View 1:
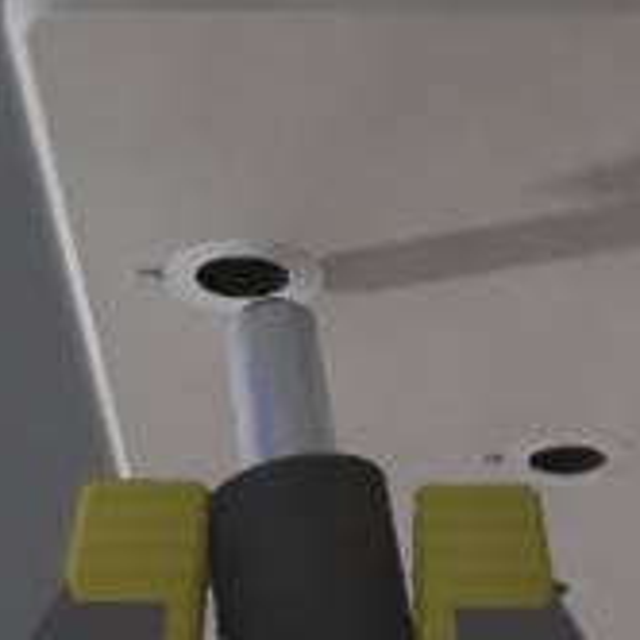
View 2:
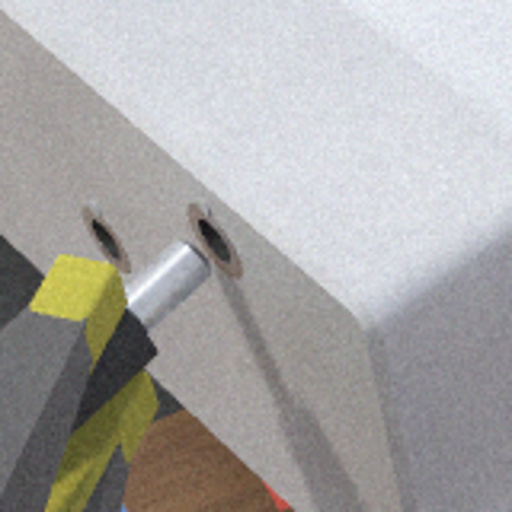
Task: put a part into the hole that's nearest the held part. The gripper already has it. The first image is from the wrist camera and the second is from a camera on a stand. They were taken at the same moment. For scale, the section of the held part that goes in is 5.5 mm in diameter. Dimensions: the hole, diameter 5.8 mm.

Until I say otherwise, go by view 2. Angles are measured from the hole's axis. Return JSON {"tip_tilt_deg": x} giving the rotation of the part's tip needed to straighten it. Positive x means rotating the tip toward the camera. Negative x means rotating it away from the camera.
{"tip_tilt_deg": -5}
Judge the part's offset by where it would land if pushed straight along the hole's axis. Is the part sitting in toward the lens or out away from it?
out
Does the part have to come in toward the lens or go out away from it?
in
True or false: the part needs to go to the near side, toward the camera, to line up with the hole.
True
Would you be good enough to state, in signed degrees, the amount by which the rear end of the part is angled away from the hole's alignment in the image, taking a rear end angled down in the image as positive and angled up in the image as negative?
+9°
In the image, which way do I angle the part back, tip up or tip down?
Tip down
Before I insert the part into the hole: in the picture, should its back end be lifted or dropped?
Lifted
